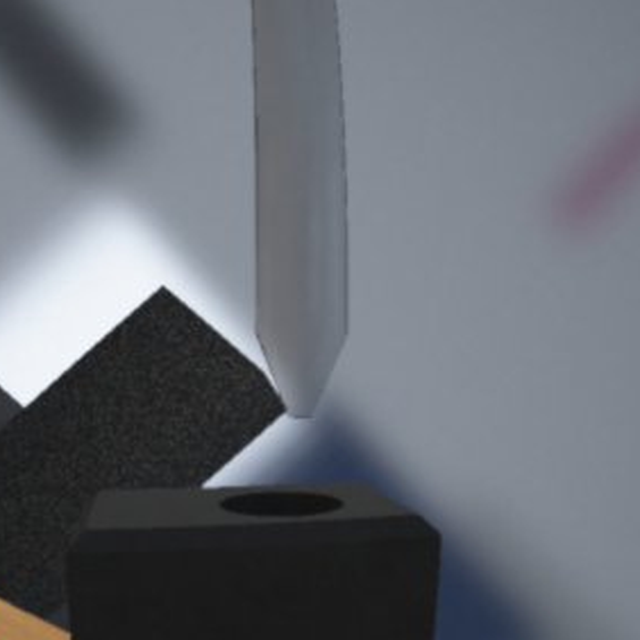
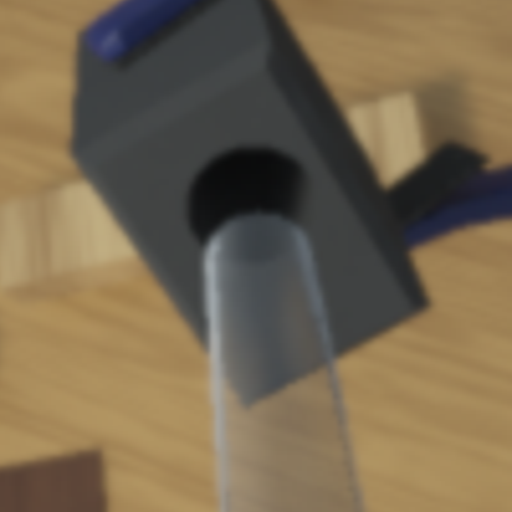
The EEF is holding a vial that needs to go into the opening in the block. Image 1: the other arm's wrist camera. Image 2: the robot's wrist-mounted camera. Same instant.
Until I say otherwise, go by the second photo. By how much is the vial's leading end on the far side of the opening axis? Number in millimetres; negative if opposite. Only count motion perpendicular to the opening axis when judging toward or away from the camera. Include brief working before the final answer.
The second photo: leading end at (254, 225), opening at (251, 205)
The first photo: leading end at (299, 417), opening at (281, 503)
Let g be the gap along the axis, d the offset away from the second photo's camera, and s the offset to the right in the second photo
s ≈ -0.1 mm
In the second photo it looks 2.0 mm out along the axis: 0.41 g + 0.91 d = 2.0
In the first photo it looks 9.1 mm out along the axis: 0.98 g + 0.03 d - 0.2 s = 9.1
Solving: g = 9.3 mm, d = -2.0 mm
Answer: -2.0
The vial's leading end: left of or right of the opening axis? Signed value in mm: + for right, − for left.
-0.1
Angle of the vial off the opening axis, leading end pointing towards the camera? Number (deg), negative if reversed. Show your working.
If it were straight, the vial would be seen about 25° from end-on
It's seen about 23° from end-on
Its back end leans 25 - 23 = 2° towards the camera, so its leading end points away from the camera
Answer: -2
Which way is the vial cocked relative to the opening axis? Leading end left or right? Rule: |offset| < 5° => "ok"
ok
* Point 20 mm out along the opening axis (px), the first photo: (278, 317)
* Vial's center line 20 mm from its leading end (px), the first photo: (301, 231)
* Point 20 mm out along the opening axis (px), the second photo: (269, 292)
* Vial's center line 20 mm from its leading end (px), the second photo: (266, 315)
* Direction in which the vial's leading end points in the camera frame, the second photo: [0.01, -0.37, 0.93]
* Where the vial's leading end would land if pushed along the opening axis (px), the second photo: (246, 188)
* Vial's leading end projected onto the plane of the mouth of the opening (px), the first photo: (299, 503)
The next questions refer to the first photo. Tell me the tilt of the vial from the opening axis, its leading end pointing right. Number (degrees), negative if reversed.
-2
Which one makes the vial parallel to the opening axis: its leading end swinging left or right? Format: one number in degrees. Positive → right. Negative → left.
2
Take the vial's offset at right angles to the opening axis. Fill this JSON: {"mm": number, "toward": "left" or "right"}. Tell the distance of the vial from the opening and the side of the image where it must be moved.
{"mm": 2.0, "toward": "left"}
